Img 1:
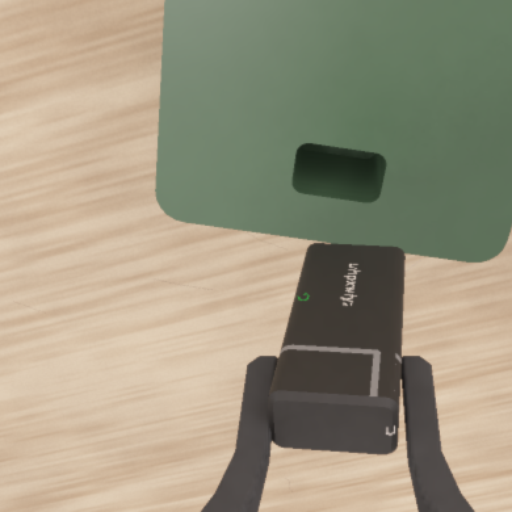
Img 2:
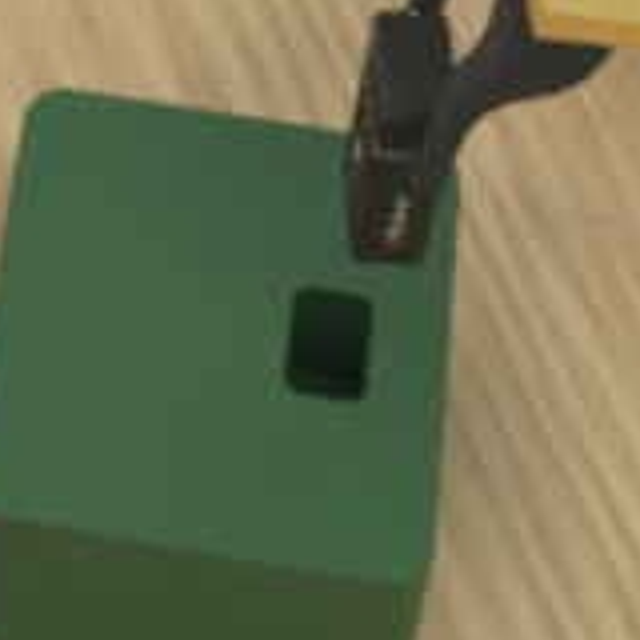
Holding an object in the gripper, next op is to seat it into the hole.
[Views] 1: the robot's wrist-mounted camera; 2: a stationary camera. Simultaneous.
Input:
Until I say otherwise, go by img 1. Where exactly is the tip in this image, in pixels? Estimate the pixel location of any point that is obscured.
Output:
[356, 266]
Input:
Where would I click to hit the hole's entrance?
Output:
[338, 173]
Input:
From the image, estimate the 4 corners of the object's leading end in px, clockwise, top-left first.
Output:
[311, 244], [400, 248], [399, 288], [312, 284]
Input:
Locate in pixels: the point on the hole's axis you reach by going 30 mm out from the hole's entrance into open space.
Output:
[337, 241]
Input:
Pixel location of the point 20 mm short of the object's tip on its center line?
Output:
[346, 330]
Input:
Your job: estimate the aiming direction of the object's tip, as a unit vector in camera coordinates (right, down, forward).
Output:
[0.09, -0.47, 0.88]
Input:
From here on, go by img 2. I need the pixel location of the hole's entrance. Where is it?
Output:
[329, 343]
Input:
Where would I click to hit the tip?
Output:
[382, 213]
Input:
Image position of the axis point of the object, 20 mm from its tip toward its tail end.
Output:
[398, 144]
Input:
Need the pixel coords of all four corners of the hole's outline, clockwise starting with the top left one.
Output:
[293, 283], [375, 297], [365, 405], [282, 391]
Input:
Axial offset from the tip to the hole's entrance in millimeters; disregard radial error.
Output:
30.2 mm
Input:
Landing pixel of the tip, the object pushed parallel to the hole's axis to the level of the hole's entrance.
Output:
[362, 325]
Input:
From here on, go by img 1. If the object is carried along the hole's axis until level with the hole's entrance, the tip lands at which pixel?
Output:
[354, 195]
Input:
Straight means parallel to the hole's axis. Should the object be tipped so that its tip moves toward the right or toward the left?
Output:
Its tip should move toward the left.
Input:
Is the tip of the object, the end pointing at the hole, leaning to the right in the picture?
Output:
Yes
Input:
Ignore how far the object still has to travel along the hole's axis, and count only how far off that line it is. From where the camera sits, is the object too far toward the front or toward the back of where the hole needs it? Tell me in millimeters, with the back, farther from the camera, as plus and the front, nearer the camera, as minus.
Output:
+5.6 mm
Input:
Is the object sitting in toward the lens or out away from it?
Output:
out
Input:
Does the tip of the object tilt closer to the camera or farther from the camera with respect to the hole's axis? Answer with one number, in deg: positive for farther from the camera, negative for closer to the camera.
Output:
0
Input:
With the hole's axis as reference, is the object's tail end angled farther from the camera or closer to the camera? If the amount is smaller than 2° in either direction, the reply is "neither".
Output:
neither
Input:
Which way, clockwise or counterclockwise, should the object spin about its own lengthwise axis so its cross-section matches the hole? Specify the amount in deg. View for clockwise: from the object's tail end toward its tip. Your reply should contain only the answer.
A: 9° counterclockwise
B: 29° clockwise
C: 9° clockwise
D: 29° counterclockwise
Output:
C
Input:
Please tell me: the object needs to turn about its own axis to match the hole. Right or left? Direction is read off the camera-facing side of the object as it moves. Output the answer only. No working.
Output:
right
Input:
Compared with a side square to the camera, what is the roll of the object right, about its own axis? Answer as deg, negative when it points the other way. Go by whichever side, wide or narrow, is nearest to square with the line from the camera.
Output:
-7
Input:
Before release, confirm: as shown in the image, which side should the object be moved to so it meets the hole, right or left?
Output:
Left
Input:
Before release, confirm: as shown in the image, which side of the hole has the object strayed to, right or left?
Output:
Right
